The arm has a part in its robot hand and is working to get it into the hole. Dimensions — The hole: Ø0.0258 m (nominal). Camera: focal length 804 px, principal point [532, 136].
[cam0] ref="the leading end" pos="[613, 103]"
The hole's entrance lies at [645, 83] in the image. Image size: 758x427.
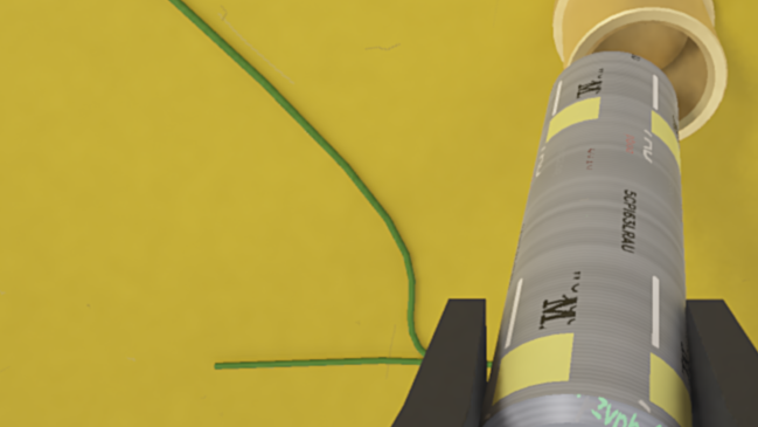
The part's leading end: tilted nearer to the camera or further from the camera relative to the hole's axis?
Further

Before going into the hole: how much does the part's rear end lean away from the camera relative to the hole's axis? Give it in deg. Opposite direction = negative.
-2

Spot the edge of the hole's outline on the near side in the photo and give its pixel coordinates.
[636, 27]

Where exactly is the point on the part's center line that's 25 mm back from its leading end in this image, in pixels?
[606, 177]

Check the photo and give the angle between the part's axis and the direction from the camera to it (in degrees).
31°

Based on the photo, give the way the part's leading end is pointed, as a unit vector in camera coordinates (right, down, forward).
[0.13, -0.54, 0.83]

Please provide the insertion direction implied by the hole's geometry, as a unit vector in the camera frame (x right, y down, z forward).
[0.01, -0.55, 0.83]

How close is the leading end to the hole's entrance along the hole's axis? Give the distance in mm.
8 mm

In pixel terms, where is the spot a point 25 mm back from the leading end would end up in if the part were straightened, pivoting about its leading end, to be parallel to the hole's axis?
[623, 178]

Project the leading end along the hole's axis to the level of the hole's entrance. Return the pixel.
[610, 84]

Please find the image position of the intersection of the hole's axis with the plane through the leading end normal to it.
[650, 102]
